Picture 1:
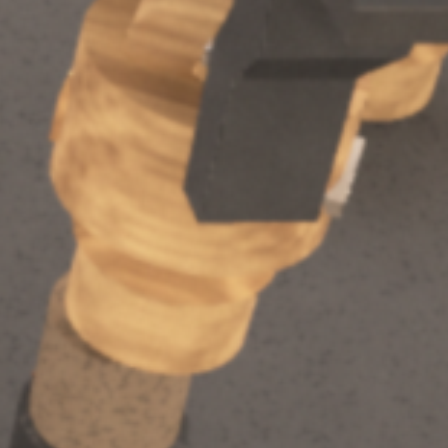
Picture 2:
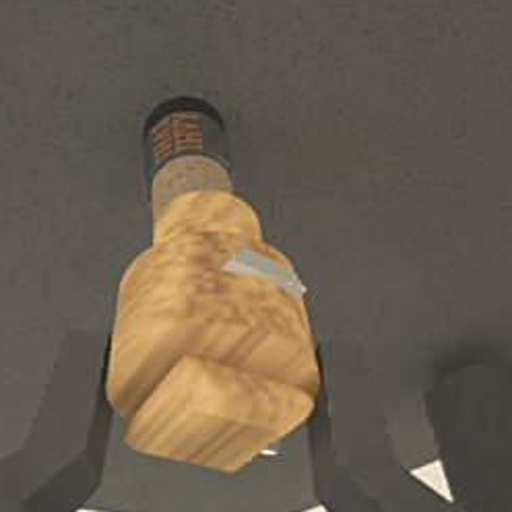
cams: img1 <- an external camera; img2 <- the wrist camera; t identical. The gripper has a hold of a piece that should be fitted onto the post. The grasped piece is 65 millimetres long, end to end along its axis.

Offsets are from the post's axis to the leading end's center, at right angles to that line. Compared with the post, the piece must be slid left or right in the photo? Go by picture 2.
Left
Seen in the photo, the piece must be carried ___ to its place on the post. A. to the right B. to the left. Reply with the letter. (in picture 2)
B
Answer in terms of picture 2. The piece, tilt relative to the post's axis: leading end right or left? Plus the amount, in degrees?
4° right
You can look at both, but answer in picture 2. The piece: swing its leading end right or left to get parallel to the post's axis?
left
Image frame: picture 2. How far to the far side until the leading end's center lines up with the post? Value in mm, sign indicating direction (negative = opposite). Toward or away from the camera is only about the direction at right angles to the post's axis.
3.5
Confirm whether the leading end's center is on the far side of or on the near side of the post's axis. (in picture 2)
near side
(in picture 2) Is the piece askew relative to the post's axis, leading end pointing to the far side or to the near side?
far side
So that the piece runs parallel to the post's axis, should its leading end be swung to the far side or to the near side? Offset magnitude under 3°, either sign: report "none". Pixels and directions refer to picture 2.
near side
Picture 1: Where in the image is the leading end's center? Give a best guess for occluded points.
(154, 315)
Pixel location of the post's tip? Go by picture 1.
(126, 312)
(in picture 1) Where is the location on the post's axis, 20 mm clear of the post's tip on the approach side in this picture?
(146, 225)
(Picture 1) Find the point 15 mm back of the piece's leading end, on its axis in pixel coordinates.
(173, 245)
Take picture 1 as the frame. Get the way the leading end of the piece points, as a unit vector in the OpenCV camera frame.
[-0.09, 0.79, 0.61]
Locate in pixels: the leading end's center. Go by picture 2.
(207, 235)
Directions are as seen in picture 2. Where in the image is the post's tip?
(197, 242)
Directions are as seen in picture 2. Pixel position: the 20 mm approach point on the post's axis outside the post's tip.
(204, 294)
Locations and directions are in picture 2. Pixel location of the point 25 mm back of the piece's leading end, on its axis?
(209, 299)
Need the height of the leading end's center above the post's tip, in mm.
1.6
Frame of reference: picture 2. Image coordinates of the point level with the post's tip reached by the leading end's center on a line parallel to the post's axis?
(206, 232)
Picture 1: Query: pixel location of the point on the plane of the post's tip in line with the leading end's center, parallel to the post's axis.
(152, 322)
